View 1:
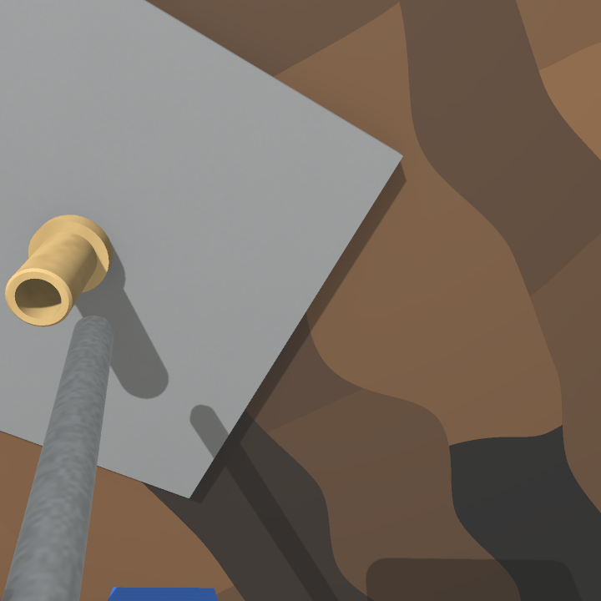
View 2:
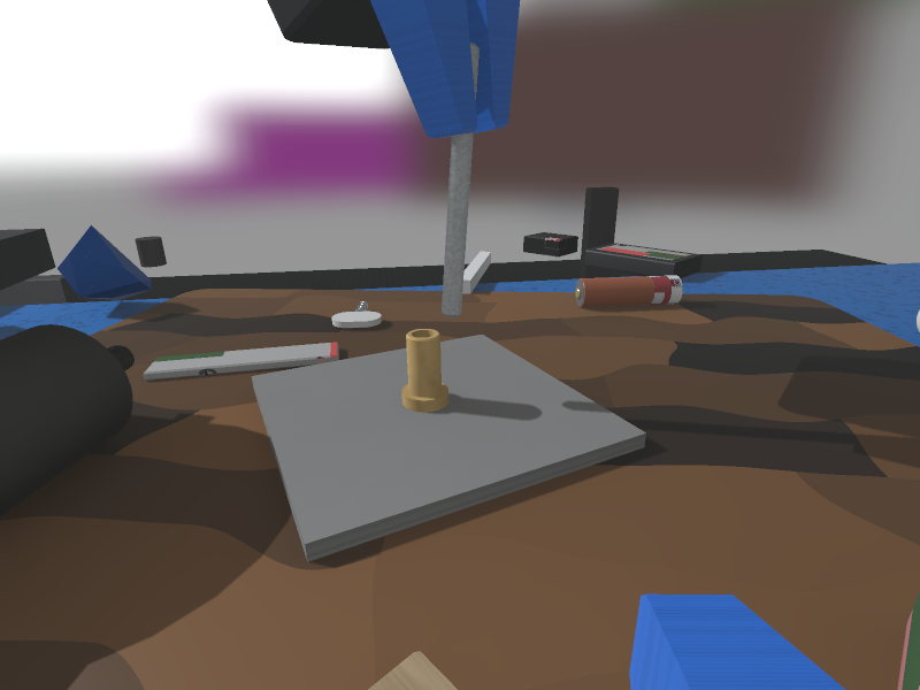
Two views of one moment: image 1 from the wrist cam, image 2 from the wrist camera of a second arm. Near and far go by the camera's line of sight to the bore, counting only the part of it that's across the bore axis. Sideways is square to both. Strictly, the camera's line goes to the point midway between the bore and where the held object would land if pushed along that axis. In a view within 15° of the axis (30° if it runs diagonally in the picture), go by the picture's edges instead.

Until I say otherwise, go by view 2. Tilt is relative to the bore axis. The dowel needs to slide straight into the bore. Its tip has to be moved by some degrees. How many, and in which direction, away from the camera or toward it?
6 degrees, away from the camera.

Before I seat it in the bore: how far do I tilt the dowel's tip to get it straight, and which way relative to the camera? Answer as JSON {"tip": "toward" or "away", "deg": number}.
{"tip": "away", "deg": 6}

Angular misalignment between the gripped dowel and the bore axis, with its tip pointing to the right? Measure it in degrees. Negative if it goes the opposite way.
-5

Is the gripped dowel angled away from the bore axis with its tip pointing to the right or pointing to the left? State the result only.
left

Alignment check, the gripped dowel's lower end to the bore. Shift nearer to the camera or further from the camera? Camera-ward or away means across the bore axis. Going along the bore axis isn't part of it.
nearer

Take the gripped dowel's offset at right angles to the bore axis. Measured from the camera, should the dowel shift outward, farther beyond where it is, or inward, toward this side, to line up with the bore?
Inward

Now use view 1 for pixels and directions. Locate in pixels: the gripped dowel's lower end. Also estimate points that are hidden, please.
(94, 329)

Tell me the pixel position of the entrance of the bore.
(38, 299)

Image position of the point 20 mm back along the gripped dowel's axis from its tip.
(79, 406)

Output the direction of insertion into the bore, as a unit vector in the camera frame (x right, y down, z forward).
[-0.09, -0.41, 0.91]

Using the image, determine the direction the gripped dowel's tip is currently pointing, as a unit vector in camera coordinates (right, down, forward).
[-0.22, -0.41, 0.89]

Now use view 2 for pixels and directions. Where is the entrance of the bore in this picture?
(423, 333)

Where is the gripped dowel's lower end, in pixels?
(451, 316)

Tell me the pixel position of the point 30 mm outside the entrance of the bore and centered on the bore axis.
(419, 225)

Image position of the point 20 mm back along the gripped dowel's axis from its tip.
(455, 246)

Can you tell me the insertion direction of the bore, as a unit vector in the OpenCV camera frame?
[0.01, 0.94, 0.35]

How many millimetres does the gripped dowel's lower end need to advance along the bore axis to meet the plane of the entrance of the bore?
3.4 mm

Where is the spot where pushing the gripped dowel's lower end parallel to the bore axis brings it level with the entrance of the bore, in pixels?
(451, 327)

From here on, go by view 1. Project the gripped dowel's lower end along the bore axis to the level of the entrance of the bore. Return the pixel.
(99, 319)
